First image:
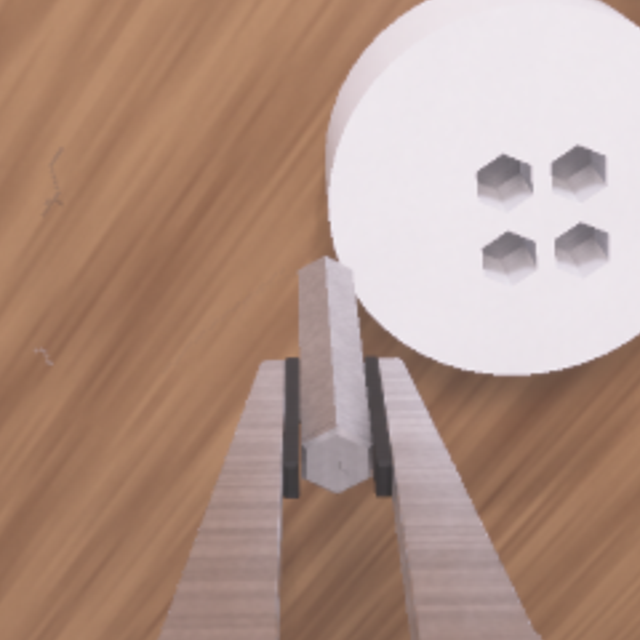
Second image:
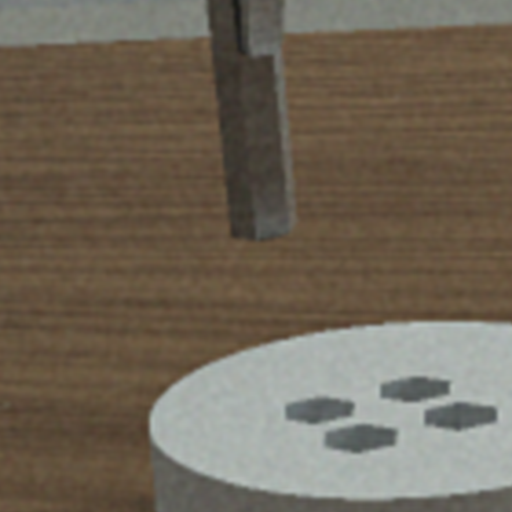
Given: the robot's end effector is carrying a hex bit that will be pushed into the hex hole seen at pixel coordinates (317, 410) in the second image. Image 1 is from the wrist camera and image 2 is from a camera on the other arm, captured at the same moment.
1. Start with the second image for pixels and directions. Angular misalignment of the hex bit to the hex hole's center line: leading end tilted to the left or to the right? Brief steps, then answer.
Leading end at [264, 232]
20 mm back along its center line: [250, 88]
If it were straight, that would be at [256, 87]
The difference has a component of 6.6 px to the left
At about 7.59 px/mm, that's 6.6 / 7.59 = 0.9 mm
Its rear end leans asin(0.9 / 20) = 3° that way, so its leading end points to the right
=> right
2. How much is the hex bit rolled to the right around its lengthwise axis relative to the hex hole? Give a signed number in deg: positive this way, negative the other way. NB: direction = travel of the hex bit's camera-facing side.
-6
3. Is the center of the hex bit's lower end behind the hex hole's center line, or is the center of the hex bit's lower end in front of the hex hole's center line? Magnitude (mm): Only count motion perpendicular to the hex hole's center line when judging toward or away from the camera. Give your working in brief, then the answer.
The second image: leading end at [264, 232], hex hole at [317, 410]
The first image: leading end at [325, 282], hex hole at [509, 259]
Let g be the gap along the axis, d the offset away from the second image's camera, and s the offset to the right in the second image
s ≈ -5.8 mm
In the second image it looks 24.9 mm out along the axis: 0.94 g + 0.34 d = 24.9
In the first image it looks -8.0 mm out along the axis: 0.43 g - 0.6 d - 0.67 s = -8.0
Solving: g = 15.3 mm, d = 30.8 mm
=> behind, 30.8 mm
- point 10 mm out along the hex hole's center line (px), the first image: [521, 284]
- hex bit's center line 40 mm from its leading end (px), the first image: [335, 432]
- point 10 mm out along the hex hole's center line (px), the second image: [314, 335]
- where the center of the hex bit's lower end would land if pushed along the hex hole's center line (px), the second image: [270, 338]
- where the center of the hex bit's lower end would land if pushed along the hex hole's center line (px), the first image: [322, 243]
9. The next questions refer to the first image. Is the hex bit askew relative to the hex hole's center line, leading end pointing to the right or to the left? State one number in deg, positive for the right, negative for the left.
1
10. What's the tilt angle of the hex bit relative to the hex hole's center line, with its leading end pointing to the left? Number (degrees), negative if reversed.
-1
